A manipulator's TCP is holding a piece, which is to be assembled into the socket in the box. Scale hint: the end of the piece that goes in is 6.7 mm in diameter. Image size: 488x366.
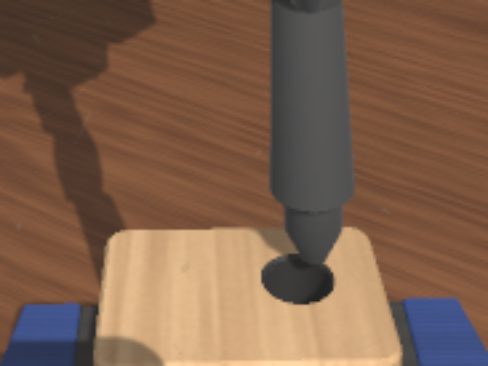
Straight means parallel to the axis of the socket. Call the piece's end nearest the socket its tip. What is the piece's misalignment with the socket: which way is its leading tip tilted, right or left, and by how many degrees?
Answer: Right, 3 degrees

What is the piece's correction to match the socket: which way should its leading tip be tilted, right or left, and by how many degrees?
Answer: Left, 3 degrees

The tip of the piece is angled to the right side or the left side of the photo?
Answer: It is angled to the right side.

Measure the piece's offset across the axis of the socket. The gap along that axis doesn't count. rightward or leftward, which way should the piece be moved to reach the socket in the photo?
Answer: leftward

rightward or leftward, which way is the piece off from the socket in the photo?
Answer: rightward

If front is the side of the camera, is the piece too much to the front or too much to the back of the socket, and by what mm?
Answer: Too much to the back, 2.1 mm.

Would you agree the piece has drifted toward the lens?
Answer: No
